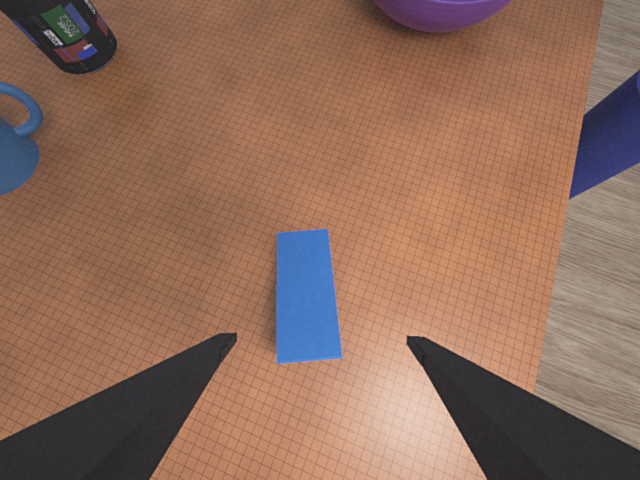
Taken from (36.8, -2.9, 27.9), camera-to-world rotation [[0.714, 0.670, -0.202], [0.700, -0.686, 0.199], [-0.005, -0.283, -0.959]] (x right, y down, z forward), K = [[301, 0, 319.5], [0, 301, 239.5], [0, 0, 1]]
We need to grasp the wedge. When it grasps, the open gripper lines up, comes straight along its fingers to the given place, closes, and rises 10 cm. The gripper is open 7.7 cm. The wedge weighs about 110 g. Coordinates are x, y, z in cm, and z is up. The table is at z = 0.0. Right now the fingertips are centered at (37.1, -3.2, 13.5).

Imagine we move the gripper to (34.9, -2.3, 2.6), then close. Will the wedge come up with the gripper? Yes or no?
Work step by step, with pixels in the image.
Open fingertips: (262, 305) and (356, 307)
Their height above the table: 2.6 cm
Way in: clear.
The fingers overlap it by 0.2 cm from their tips.
They meet a corner or a slope.
That's too steep for friction to hold.
Answer: No

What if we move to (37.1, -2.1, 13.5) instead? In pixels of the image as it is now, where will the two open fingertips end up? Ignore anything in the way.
(255, 319) and (421, 322)

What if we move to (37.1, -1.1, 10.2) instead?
(279, 309) and (413, 311)

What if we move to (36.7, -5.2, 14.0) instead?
(192, 365) and (371, 369)

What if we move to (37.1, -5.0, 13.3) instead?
(207, 367) and (378, 370)

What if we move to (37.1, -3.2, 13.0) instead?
(240, 336) and (403, 339)

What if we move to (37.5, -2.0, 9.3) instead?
(274, 325) and (404, 327)

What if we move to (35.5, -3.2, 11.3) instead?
(227, 313) and (371, 315)

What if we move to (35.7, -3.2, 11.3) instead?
(231, 316) and (375, 319)
